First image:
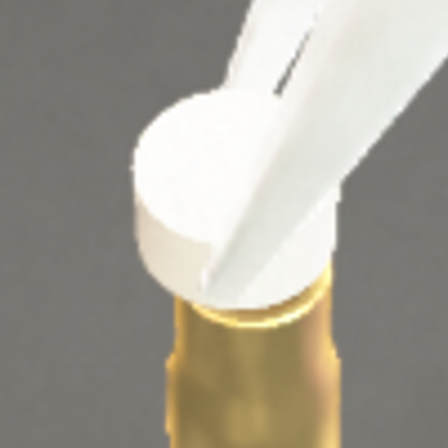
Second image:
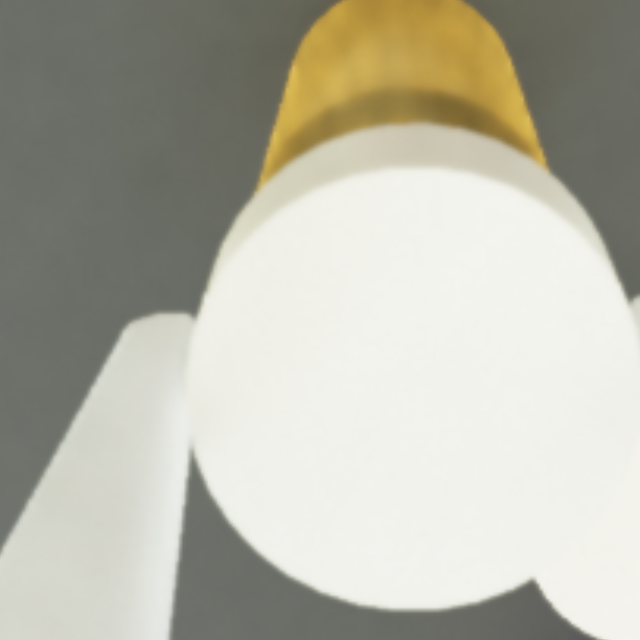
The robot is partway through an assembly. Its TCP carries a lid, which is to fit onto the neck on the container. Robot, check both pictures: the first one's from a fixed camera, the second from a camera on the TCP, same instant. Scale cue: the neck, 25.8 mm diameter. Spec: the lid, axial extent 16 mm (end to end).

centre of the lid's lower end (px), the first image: x=236, y=232
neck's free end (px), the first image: x=252, y=262
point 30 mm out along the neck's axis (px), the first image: x=251, y=140
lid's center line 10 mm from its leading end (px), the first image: x=235, y=192
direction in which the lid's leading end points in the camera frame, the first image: [0.04, 0.59, 0.81]
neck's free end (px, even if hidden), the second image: x=408, y=332
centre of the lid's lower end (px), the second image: x=413, y=326
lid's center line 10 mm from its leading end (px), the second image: x=414, y=365
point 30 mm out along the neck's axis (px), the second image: x=411, y=461
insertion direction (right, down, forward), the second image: [-0.03, -0.16, 0.99]
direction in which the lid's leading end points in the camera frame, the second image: [-0.03, -0.16, 0.99]
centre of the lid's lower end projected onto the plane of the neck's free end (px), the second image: x=412, y=302
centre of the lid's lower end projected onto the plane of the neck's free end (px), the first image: x=236, y=259

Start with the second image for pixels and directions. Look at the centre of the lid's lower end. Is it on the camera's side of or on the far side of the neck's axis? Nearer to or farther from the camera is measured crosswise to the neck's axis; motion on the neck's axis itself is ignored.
camera's side

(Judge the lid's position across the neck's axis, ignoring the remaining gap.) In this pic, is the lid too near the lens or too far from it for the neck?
Too near
